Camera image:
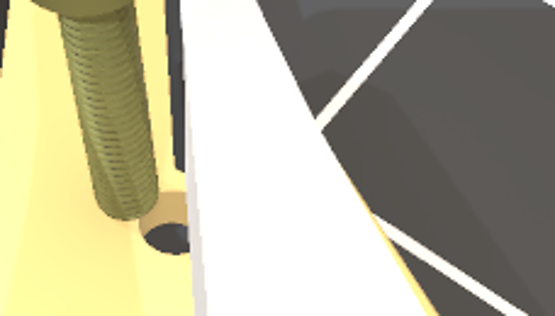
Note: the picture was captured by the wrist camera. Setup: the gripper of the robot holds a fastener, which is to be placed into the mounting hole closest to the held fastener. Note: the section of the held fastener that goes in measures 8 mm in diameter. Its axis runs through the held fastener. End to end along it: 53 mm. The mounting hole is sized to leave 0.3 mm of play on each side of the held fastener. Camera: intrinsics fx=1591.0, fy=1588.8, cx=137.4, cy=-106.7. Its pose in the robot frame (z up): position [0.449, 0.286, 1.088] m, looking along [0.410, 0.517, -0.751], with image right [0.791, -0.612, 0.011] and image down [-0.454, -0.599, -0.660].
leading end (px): (127, 192)
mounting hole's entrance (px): (174, 222)
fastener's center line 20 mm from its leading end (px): (112, 104)
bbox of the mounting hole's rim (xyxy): [138, 190, 210, 254]
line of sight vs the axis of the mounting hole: 29.7 degrees
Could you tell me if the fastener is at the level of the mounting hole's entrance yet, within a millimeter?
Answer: yes
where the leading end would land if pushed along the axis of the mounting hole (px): (127, 194)
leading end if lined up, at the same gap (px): (174, 220)
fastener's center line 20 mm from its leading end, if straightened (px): (128, 98)
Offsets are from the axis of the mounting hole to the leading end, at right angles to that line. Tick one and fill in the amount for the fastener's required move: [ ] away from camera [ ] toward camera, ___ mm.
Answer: Toward camera, 3.4 mm
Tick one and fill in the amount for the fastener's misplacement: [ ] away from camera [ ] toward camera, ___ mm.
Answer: Away from camera, 3.4 mm
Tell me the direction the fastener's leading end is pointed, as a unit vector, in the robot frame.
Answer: [0.09, -0.03, -1.00]
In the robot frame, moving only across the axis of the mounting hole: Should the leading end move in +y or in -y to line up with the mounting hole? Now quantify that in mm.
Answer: 6.3 mm -y
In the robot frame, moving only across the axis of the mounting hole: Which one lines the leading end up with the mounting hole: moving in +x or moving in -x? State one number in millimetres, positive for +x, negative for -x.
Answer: +2.2
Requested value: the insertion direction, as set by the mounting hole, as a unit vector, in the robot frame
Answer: [0.00, 0.00, -1.00]
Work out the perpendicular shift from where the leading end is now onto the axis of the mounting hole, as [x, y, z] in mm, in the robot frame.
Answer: [2.2, -6.3, 0.0]
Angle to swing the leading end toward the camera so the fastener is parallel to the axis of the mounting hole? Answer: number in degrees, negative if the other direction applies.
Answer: +2.3
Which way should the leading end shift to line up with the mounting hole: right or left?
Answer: right
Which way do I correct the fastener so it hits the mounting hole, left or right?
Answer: right
